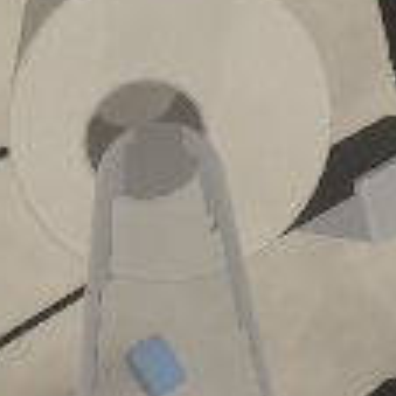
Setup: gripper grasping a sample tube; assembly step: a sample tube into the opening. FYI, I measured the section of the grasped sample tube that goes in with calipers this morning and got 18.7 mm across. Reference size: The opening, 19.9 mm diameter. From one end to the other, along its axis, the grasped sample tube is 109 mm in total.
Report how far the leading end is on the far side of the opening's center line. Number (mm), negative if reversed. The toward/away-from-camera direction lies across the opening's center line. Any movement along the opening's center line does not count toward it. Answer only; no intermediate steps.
-1.8
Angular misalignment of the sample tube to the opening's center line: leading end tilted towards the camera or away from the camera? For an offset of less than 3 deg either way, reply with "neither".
neither
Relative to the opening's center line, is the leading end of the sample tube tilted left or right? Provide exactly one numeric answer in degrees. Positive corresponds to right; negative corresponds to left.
+3
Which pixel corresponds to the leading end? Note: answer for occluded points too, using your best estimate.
[160, 184]
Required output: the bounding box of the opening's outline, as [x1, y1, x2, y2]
[86, 83, 205, 201]
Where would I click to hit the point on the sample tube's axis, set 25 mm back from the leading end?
[164, 248]
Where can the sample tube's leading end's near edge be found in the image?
[146, 128]
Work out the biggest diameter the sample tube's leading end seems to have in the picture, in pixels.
117
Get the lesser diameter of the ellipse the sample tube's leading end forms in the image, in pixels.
112
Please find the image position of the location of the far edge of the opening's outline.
[160, 199]
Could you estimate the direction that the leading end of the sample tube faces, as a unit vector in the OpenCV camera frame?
[0.03, -0.48, 0.88]
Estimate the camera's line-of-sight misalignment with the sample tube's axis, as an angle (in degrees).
18
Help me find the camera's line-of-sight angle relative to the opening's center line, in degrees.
16
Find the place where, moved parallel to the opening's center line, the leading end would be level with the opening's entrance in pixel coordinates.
[147, 132]
